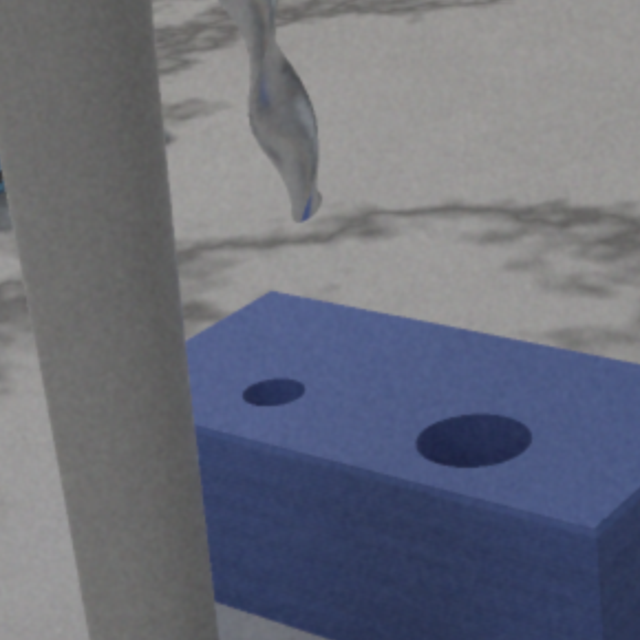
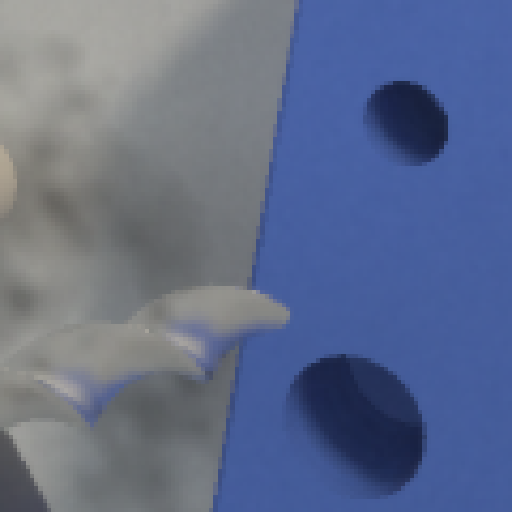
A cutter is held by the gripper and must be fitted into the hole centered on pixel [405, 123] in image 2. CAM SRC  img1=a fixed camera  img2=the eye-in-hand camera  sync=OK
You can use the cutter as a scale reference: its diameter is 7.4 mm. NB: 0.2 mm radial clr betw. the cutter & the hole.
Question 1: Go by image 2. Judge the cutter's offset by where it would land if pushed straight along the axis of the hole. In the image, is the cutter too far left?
Yes

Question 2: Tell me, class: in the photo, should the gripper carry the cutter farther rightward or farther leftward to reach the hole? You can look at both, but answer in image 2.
It should carry it farther rightward.

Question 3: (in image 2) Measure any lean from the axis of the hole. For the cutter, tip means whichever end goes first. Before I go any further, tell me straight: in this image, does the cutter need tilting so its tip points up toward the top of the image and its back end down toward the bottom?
Yes

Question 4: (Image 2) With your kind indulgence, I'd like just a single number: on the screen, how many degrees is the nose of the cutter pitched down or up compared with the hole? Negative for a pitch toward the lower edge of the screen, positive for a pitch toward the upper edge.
-5°

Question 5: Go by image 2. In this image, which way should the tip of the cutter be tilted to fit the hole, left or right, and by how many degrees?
Left, 9 degrees

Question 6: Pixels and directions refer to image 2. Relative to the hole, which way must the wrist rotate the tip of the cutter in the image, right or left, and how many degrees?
Left, 9 degrees

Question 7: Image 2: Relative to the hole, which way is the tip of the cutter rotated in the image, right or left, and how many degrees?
Right, 9 degrees

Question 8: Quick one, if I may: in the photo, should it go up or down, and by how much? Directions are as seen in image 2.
Up, 11.0 mm

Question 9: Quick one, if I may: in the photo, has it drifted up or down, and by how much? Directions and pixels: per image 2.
Down, 11.0 mm

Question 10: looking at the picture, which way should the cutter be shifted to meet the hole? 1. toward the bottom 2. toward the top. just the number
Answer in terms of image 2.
2
